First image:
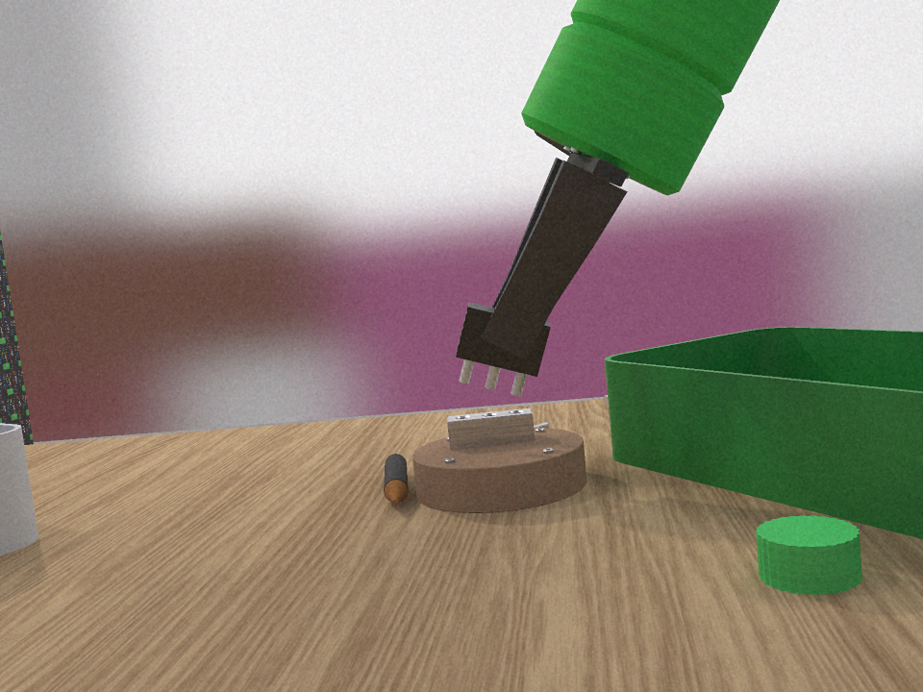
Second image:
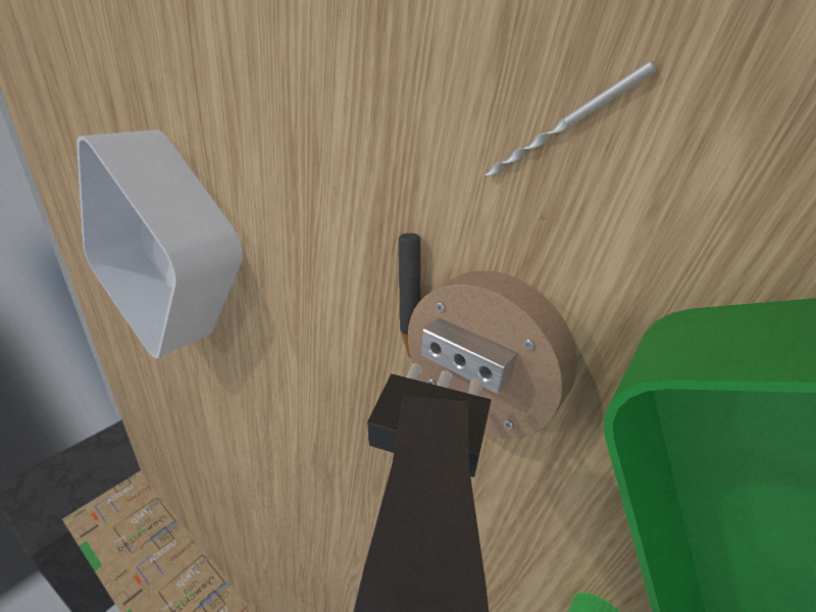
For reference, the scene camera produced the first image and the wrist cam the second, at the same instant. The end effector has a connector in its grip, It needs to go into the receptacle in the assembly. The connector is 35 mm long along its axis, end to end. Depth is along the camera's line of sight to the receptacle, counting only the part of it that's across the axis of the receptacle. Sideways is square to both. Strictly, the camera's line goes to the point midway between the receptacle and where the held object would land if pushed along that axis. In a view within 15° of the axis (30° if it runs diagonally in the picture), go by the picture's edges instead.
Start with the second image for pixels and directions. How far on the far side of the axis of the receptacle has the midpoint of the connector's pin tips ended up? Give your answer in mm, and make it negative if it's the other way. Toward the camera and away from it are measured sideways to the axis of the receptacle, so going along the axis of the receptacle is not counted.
-1.6
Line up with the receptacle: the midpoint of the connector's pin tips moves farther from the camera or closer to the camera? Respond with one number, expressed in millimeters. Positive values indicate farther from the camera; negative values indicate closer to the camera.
1.6
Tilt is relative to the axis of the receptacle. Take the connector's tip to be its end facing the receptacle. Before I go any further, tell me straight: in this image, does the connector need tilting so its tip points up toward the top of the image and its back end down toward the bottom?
No
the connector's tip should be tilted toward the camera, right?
yes
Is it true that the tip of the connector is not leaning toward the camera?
Yes
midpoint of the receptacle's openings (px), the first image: (489, 414)
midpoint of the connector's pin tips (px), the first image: (490, 388)
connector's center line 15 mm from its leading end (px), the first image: (498, 356)
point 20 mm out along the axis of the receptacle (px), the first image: (485, 370)
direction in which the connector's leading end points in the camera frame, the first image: [-0.23, 0.95, 0.22]
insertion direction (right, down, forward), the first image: [0.10, 0.99, 0.11]
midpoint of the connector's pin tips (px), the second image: (446, 375)
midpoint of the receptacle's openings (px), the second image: (458, 361)
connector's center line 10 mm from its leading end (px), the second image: (440, 394)
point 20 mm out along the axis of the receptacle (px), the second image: (431, 386)
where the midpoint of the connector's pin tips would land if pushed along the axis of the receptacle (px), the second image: (462, 360)
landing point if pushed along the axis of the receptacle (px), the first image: (492, 414)
